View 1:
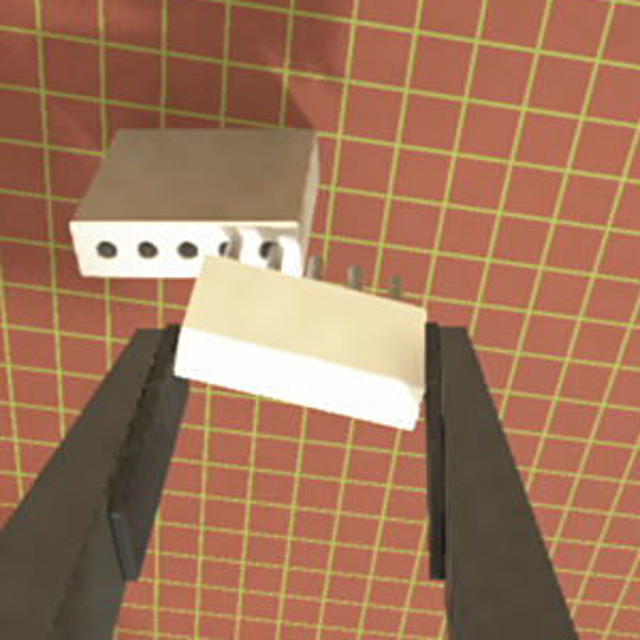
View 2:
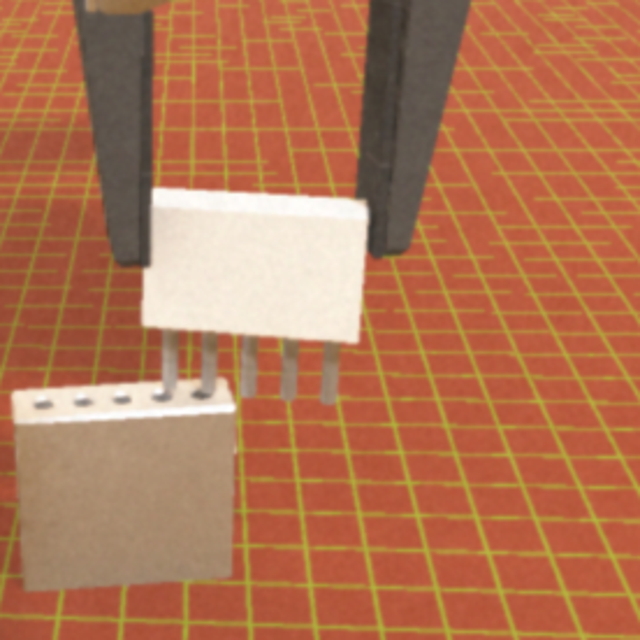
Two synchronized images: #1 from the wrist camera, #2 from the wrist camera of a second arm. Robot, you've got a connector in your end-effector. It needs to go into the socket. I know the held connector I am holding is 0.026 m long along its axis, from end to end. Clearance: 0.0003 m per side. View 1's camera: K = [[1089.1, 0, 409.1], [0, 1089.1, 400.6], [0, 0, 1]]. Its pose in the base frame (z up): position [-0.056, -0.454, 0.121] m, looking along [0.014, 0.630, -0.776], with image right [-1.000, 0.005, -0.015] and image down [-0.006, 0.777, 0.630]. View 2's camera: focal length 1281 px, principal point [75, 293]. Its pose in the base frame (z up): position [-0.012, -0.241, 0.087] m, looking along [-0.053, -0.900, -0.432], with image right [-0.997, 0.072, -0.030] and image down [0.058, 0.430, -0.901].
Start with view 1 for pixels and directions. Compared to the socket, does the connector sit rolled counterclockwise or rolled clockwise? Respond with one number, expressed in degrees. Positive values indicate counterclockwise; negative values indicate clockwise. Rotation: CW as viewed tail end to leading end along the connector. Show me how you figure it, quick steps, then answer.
Across its leading end, its midline runs from [229, 239] to [401, 284]
Matched to the socket, that would run from [228, 262] to [405, 261]
So it's rolled about 17° clockwise
=> -17
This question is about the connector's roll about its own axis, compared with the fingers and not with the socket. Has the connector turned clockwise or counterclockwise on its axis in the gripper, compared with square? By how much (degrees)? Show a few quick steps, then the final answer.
Across its leading end, its midline runs from [229, 239] to [401, 284]
Square in the fingers, that would run from [228, 262] to [405, 261]
So it's rolled about 17° clockwise
=> Clockwise, 17°
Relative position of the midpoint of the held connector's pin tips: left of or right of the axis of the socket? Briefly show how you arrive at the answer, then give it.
Leading end at [316, 261], socket at [187, 251]
Gap along the axis ≈ 0.2 mm
Pushed straight in, it lands at [316, 260]
Its miss has a component of 128.0 px right
Scale that way ≈ 8.12 px/mm
Offset = 128.0 / 8.12 = 15.8 mm
=> Right
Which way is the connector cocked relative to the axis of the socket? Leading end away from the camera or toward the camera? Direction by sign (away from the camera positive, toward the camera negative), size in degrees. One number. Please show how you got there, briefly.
If it were straight, the connector would be seen about 32° from end-on
It's seen about 29° from end-on
Its tail end leans 32 - 29 = 3° toward the camera, so its leading end points away from the camera
=> +3
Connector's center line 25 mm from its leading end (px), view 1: [301, 376]
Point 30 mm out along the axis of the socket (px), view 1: [137, 403]
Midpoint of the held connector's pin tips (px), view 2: [248, 393]
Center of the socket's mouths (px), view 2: [122, 398]
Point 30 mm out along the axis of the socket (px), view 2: [118, 178]
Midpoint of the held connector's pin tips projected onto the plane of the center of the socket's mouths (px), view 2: [247, 395]
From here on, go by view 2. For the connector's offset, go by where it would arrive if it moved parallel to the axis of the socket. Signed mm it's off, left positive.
-16.1 mm
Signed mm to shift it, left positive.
16.1 mm
